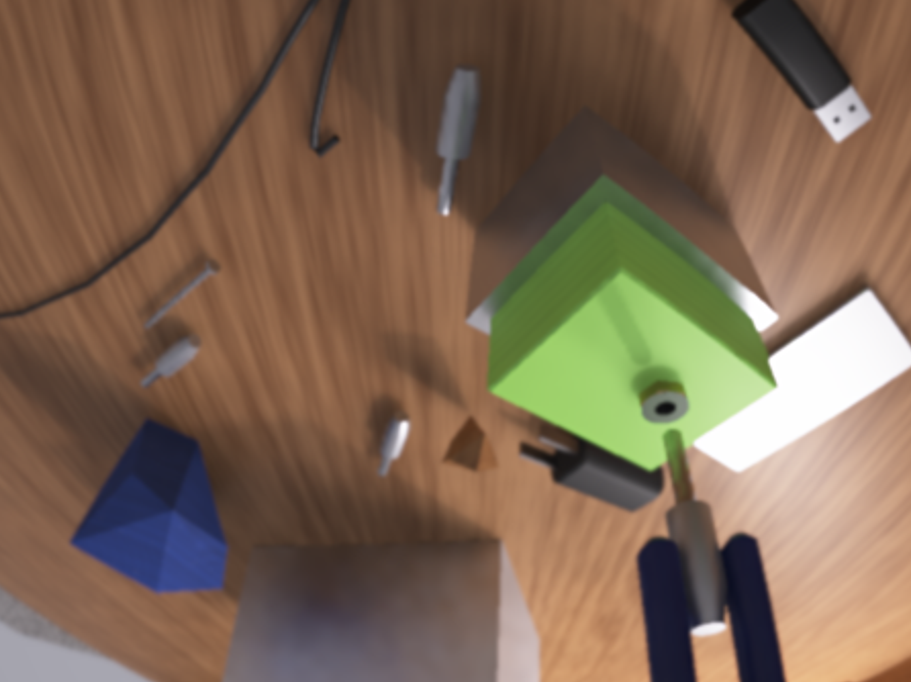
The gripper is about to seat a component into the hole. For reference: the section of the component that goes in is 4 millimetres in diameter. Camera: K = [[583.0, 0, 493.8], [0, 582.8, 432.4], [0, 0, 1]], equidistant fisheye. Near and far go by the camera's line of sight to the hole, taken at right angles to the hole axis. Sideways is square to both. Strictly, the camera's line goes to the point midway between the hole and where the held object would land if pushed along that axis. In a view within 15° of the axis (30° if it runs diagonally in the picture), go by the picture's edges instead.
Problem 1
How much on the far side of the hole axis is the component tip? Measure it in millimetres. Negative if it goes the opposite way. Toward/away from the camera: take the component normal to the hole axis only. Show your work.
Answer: Leading end at (671, 432), hole at (665, 408)
Gap along the axis ≈ 5.4 mm
Pushed straight in, it lands at (667, 411)
Its miss has a component of 3.6 px to the far side
Scale that way ≈ 3.06 px/mm
Offset = 3.6 / 3.06 = 1.2 mm
So: 1.2
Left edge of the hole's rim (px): (654, 410)
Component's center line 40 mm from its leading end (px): (708, 627)
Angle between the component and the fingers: 0°
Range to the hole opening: 11.9 cm
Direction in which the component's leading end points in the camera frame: [0.00, -0.80, 0.60]
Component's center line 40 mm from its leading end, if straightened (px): (700, 628)
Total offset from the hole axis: 1.2 mm
